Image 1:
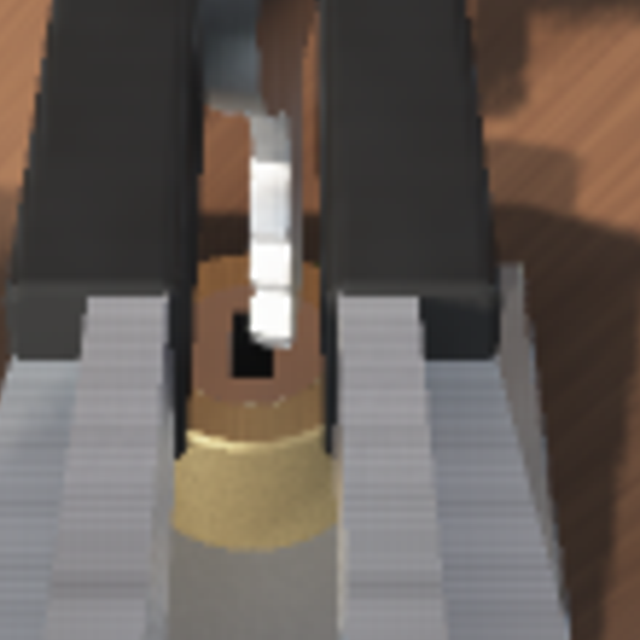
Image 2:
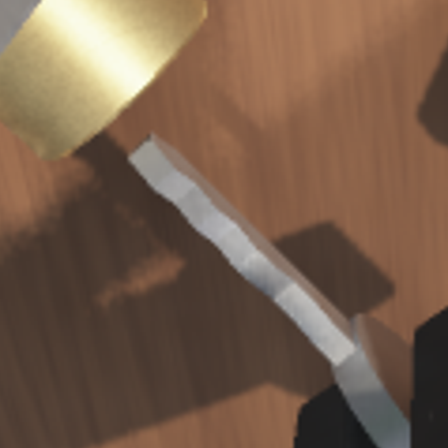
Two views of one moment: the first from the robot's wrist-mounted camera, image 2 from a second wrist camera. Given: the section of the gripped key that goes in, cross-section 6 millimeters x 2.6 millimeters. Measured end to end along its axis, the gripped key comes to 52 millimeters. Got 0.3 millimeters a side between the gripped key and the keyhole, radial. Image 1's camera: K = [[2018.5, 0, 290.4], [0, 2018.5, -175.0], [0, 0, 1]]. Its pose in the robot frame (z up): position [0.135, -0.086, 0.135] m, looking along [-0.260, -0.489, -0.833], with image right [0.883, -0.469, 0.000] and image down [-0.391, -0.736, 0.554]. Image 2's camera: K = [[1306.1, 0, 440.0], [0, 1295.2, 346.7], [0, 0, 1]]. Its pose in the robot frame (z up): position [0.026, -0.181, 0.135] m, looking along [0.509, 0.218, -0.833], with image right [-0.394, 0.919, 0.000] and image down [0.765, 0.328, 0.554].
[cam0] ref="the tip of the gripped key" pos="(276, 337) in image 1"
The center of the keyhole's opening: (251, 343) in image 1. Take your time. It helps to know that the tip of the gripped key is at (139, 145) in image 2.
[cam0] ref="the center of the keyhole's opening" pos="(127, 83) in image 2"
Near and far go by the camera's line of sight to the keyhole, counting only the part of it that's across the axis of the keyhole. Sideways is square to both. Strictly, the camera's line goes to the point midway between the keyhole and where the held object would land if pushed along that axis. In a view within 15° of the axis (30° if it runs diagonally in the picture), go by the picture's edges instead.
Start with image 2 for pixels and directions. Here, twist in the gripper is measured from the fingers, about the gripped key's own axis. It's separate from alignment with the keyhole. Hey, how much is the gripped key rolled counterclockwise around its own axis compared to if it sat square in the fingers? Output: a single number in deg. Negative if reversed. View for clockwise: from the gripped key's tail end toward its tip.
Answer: -12
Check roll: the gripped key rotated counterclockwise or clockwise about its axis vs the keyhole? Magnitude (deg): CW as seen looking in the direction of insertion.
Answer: Clockwise, 12°
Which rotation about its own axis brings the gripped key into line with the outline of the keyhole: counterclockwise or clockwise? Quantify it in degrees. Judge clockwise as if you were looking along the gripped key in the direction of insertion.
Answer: Counterclockwise, 12°
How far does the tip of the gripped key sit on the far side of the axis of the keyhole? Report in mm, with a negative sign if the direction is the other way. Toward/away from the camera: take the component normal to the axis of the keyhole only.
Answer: -2.0
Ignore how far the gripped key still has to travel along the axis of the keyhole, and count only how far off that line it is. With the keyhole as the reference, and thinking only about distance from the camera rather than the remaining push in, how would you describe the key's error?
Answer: Closer to the camera than the target
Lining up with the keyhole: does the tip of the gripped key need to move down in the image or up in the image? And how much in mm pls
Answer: Up, 3.0 mm
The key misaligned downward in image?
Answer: Yes
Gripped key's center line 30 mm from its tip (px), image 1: (274, 21)
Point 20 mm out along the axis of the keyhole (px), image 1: (248, 149)
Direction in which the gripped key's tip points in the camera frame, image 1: [0.00, 0.83, 0.55]
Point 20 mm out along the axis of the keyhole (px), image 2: (284, 240)
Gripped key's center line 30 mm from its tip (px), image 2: (366, 366)
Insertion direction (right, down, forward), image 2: [-0.63, -0.65, -0.43]
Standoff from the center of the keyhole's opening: 4.2 mm
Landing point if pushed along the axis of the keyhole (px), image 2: (104, 110)
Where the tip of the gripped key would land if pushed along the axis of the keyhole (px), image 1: (276, 375)
